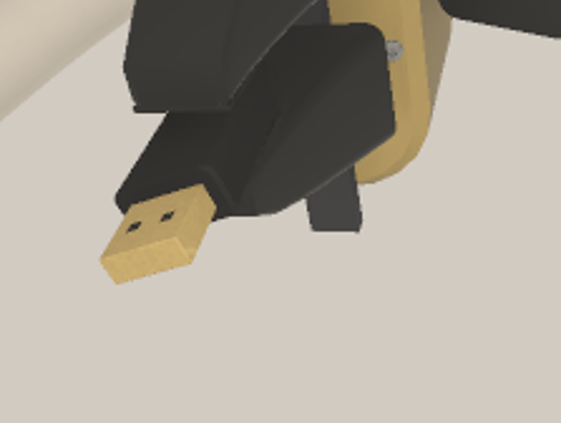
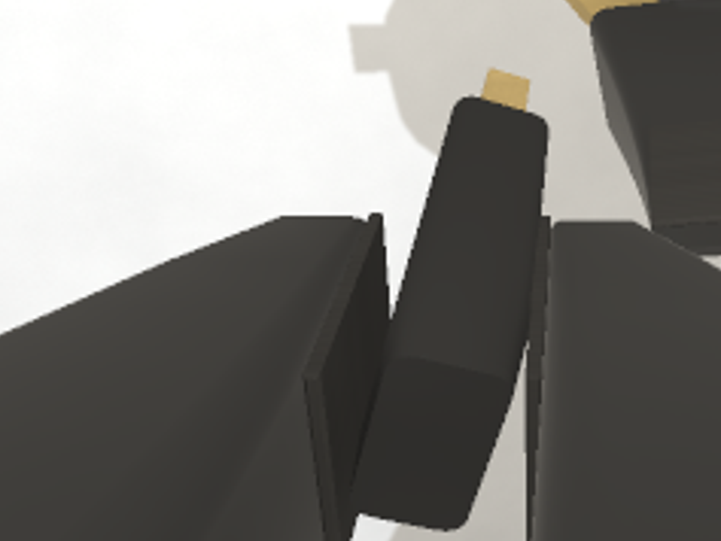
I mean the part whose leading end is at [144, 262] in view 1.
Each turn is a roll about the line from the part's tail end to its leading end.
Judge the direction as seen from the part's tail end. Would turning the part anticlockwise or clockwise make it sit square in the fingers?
Anticlockwise

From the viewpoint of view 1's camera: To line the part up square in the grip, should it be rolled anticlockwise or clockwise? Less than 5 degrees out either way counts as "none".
Clockwise

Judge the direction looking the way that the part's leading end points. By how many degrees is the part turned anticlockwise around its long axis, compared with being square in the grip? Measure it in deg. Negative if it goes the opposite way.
-16

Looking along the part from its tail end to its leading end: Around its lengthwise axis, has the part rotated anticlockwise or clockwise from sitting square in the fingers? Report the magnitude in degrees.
16 degrees clockwise
